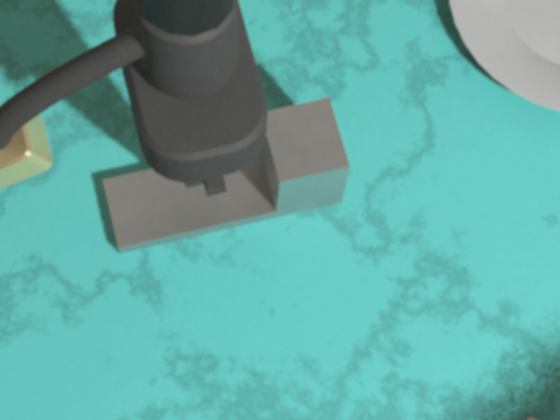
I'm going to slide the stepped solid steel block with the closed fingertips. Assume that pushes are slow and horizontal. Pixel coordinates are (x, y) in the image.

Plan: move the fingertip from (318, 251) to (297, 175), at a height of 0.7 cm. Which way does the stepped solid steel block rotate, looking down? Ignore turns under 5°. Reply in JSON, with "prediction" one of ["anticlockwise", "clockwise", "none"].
{"prediction": "anticlockwise"}

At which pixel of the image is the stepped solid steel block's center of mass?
(267, 171)

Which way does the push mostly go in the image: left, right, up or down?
up
